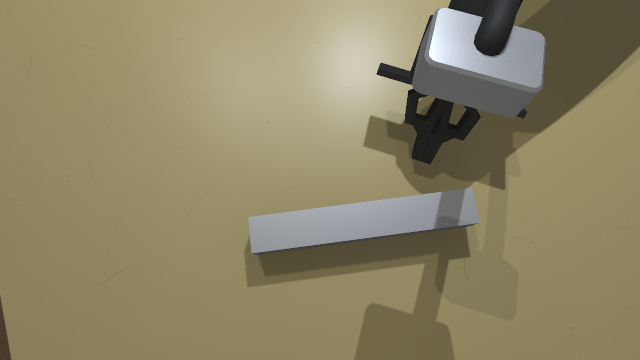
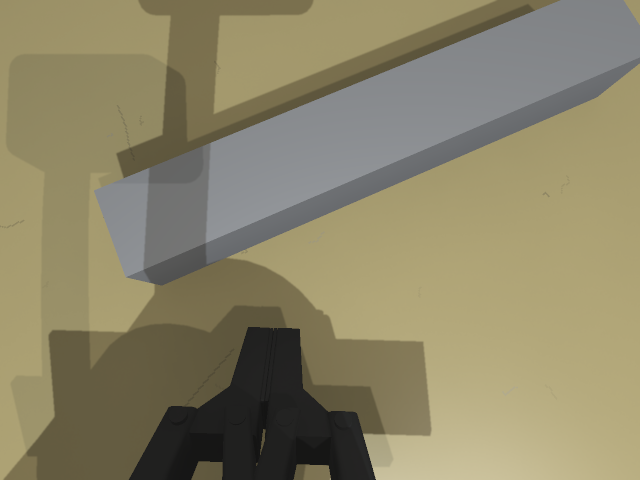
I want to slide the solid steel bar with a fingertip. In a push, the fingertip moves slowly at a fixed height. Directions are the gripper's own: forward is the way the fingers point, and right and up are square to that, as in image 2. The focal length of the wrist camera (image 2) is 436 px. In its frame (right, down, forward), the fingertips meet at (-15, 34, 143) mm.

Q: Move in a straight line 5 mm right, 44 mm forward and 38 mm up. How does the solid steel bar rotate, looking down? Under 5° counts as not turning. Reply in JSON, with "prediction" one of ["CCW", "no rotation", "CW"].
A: {"prediction": "CW"}
